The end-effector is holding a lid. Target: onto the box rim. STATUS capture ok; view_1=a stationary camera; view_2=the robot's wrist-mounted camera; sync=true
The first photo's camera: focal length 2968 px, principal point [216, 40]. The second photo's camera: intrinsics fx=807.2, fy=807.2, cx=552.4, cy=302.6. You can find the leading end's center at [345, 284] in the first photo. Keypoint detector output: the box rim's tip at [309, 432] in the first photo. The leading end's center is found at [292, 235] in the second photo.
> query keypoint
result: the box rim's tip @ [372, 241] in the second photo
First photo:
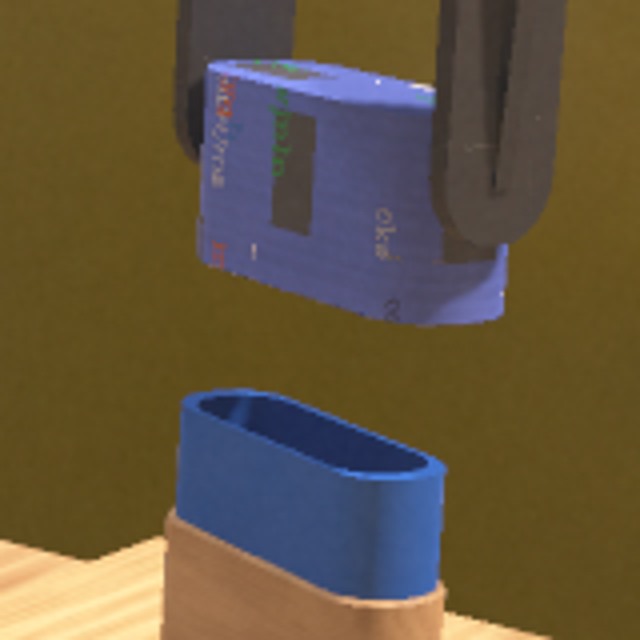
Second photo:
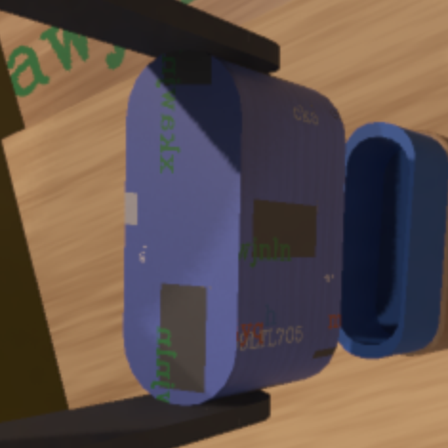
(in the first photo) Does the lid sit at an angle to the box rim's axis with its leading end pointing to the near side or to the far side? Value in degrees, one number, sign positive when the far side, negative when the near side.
0
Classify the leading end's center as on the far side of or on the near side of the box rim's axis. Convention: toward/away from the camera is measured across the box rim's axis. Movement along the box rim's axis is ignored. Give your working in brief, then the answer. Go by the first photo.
The first photo: leading end at [345, 284], box rim at [309, 432]
The second photo: leading end at [292, 235], box rim at [372, 241]
Let g be the gap along the axis, d the offset away from the first photo's camera, and s the offset to the right in the first photo
s ≈ 4.0 mm
In the first photo it looks 22.7 mm out along the axis: 0.97 g + 0.25 d = 22.7
In the second photo it looks -0.4 mm across the axis (down is positive): 0.78 d - 0.63 s = -0.4
Solving: g = 22.7 mm, d = 2.7 mm
Answer: far side
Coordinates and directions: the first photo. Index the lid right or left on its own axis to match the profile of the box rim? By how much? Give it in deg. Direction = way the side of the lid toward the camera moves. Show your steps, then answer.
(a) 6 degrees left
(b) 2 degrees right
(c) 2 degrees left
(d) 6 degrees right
Across its leading end, its midline runs from [283, 290] to [405, 278]
Matched to the box rim, that would run from [281, 289] to [406, 278]
So it's rolled about 2° right
Answer: c
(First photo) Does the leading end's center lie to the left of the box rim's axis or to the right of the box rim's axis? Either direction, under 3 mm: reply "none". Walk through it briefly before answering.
Leading end at [345, 284], box rim at [309, 432]
Gap along the axis ≈ 22.7 mm
Pushed straight on, it lands at [335, 429]
Its miss has a component of 26.5 px right
Scale that way ≈ 6.57 px/mm
Offset = 26.5 / 6.57 = 4.0 mm
Answer: right
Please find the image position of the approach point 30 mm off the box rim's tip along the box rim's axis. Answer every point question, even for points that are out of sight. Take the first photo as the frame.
[321, 238]
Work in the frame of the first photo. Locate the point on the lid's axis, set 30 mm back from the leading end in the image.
[357, 88]
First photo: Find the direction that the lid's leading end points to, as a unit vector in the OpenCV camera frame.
[-0.05, 0.99, 0.12]
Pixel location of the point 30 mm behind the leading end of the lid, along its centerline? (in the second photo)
[181, 229]
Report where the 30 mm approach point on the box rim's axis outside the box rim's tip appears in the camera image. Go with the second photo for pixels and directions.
[290, 237]
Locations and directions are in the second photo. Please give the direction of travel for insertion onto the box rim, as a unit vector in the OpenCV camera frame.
[0.31, -0.04, 0.95]
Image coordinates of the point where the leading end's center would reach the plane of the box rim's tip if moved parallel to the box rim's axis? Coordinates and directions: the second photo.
[354, 239]
